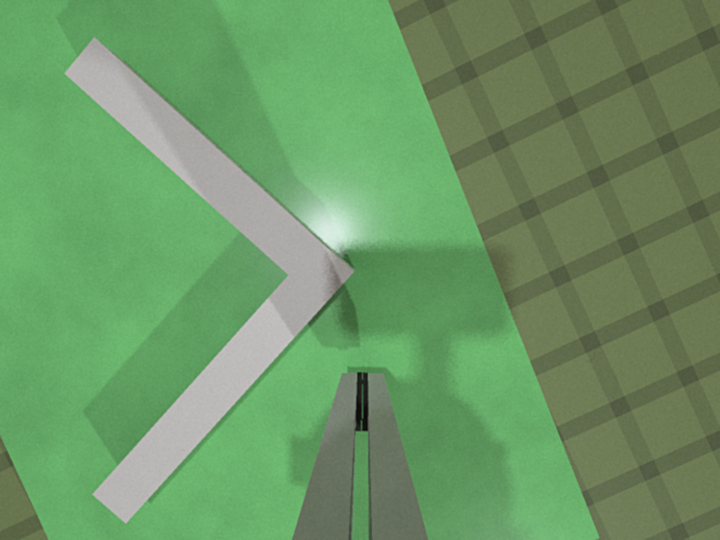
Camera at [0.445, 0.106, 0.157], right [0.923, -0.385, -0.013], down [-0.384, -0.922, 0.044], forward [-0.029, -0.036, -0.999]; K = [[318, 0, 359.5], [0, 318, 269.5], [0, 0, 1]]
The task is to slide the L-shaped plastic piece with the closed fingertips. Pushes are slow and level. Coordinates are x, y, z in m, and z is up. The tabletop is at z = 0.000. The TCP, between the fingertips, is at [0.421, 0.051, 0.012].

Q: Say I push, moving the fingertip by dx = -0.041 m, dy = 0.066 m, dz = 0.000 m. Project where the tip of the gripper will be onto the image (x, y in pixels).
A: [225, 288]

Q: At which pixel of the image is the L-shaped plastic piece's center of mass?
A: [216, 282]

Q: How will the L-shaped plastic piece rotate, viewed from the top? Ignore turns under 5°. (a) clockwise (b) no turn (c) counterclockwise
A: b

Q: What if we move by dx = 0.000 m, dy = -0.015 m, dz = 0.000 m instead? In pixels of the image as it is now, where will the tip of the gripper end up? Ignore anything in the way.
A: [374, 414]

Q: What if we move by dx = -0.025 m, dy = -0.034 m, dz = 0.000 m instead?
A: [340, 471]

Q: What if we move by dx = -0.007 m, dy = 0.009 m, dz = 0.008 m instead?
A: [339, 379]

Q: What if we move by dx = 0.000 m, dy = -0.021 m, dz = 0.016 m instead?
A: [381, 445]

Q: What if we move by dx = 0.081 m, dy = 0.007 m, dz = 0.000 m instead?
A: [519, 304]
